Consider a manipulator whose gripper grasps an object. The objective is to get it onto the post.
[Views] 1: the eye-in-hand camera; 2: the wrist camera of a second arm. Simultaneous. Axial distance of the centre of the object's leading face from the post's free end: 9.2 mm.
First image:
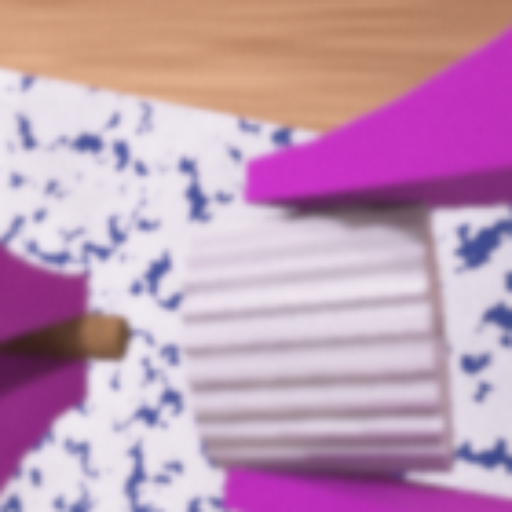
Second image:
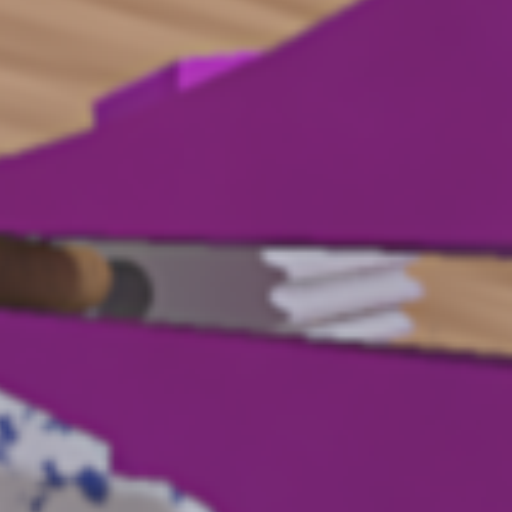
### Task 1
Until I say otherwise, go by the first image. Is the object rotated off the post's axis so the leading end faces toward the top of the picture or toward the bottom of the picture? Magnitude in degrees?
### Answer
8° down
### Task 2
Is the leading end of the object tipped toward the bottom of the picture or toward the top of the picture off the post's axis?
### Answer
Down
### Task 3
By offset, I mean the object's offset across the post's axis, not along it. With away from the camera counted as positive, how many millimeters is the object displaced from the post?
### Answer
2.4 mm
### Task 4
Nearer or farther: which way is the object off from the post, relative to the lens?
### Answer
Farther
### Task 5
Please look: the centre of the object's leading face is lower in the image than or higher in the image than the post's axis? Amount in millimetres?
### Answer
0.3 mm lower
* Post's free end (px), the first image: (124, 339)
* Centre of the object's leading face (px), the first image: (216, 348)
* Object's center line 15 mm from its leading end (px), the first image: (375, 336)
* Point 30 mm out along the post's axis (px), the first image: (445, 360)
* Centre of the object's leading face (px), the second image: (119, 291)
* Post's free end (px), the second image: (79, 279)
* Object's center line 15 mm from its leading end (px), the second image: (220, 275)
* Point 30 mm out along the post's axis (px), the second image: (283, 297)
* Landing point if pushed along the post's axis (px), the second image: (51, 285)
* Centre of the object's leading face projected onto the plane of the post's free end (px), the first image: (130, 342)
